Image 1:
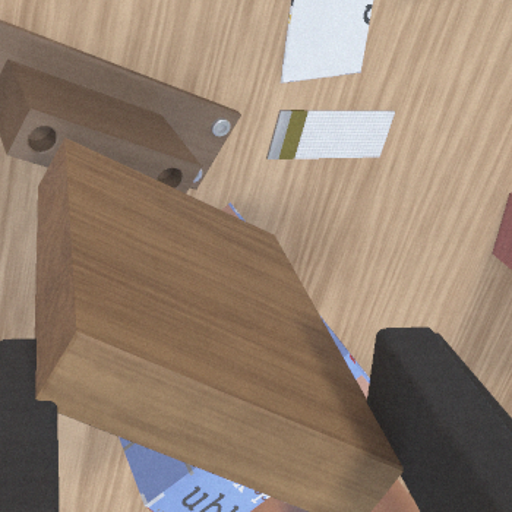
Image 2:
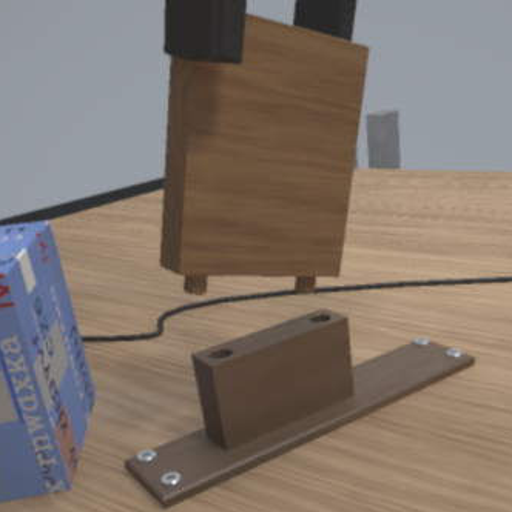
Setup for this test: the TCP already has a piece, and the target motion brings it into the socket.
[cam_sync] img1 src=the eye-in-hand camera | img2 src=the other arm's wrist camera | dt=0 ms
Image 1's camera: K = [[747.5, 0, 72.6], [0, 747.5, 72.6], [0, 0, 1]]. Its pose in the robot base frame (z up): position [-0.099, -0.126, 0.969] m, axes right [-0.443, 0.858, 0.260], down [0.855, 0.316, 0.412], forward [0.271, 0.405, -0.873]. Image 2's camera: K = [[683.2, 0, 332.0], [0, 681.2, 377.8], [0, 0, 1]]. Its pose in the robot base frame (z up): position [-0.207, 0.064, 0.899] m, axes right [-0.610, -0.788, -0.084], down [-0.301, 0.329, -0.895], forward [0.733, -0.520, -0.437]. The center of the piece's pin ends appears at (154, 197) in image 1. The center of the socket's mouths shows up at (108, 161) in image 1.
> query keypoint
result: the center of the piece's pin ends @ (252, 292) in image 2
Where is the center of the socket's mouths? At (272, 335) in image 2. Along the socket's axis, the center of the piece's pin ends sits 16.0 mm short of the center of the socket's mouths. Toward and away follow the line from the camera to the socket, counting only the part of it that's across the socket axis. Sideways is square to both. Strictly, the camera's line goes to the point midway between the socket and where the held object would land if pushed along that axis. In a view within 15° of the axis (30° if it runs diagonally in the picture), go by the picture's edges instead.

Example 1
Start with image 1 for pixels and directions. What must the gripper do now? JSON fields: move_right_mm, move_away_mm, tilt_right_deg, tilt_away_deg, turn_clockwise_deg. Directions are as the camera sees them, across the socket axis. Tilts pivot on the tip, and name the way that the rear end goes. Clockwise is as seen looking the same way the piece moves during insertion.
{"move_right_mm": -4.7, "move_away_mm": -3.8, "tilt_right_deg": 8, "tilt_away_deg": 13, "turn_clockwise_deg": -1}
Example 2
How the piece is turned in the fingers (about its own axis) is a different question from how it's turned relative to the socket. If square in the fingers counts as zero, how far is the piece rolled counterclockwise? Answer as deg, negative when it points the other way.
-28
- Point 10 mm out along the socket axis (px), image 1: (121, 182)
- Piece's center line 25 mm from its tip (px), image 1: (171, 256)
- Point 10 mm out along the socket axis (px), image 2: (268, 304)
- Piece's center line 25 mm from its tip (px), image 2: (260, 206)
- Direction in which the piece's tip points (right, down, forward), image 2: [-0.13, 0.95, 0.29]
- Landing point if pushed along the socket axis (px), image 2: (259, 341)
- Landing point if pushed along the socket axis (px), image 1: (131, 161)
